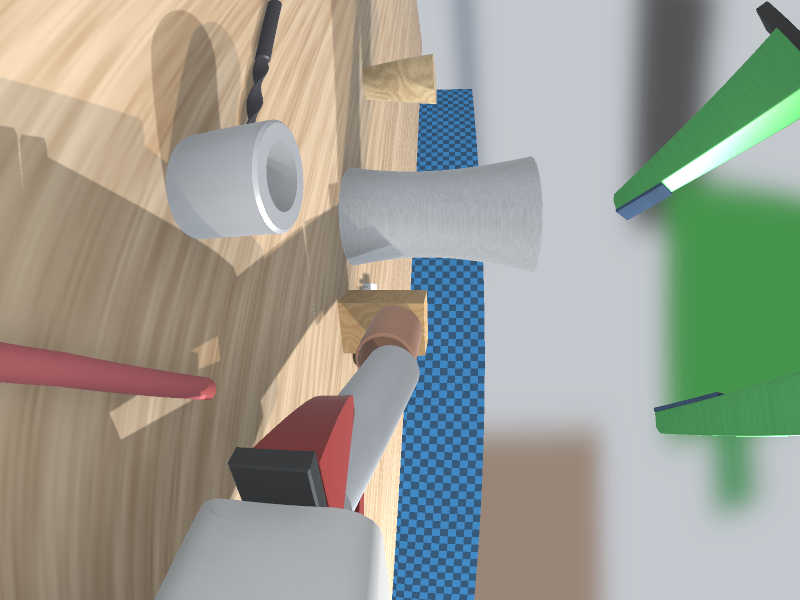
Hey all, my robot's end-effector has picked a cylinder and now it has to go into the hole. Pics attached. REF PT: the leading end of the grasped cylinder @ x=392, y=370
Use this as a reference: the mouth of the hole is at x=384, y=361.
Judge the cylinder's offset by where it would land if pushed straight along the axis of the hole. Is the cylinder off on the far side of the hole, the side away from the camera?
Yes
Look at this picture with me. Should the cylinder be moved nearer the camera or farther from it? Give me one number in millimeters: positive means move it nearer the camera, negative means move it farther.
+2 mm
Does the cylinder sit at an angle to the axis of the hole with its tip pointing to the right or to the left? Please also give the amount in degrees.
right, 8°
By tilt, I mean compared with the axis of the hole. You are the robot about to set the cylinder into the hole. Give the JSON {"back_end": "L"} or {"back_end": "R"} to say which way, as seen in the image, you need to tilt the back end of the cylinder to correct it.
{"back_end": "R"}
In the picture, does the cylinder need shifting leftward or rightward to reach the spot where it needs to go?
It needs shifting leftward.
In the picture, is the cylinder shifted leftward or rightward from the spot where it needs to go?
It's shifted rightward.
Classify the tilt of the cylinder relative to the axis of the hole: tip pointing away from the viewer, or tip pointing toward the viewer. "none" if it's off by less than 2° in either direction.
none
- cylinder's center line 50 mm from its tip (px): x=359, y=423
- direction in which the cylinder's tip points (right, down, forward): [0.26, -0.28, 0.92]
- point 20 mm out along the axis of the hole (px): x=377, y=381
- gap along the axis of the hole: 2 mm
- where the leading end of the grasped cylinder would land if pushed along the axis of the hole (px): x=393, y=368
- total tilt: 8°
